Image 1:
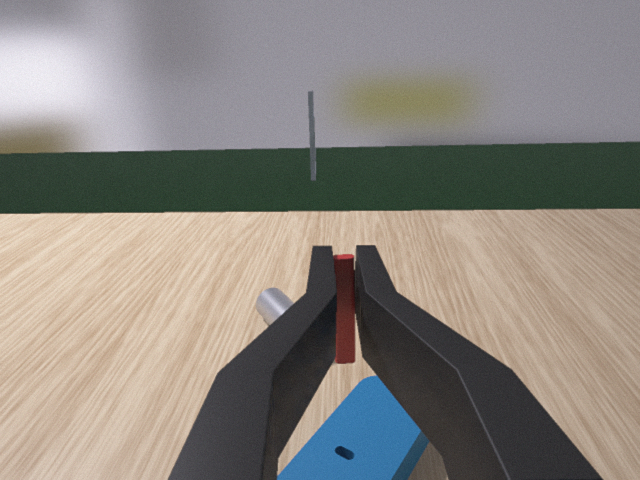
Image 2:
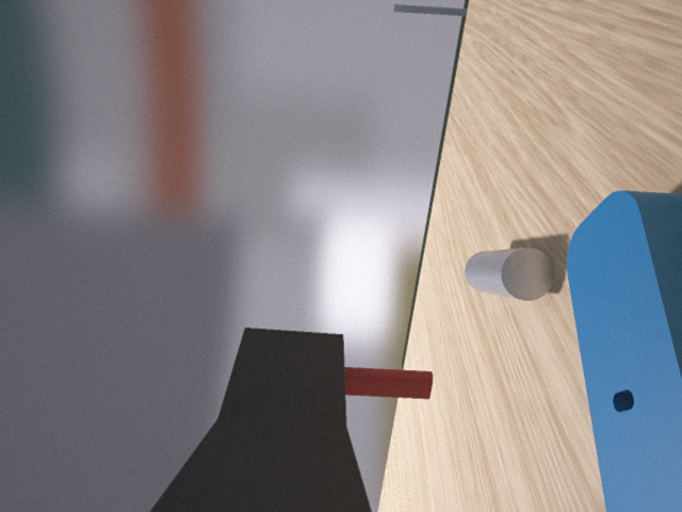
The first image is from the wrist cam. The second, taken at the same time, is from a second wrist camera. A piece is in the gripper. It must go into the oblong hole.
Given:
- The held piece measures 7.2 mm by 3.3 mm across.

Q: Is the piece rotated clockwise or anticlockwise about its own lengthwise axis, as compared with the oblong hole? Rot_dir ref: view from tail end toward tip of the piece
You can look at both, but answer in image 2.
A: anticlockwise
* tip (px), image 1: (345, 360)
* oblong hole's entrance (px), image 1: (344, 452)
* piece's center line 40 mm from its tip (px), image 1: (343, 256)
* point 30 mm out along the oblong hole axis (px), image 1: (343, 391)
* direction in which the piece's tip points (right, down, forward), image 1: [0.04, 0.91, 0.41]
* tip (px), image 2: (430, 385)
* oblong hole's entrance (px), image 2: (623, 401)
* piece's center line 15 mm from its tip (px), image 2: (363, 382)
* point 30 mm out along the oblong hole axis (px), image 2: (488, 393)
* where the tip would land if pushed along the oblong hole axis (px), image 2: (622, 396)
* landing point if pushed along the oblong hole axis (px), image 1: (346, 451)

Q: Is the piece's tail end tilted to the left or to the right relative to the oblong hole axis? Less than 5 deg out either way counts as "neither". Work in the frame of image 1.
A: neither

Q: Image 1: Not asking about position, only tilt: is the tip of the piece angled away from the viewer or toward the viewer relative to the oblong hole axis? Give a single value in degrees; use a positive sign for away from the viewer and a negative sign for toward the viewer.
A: 0
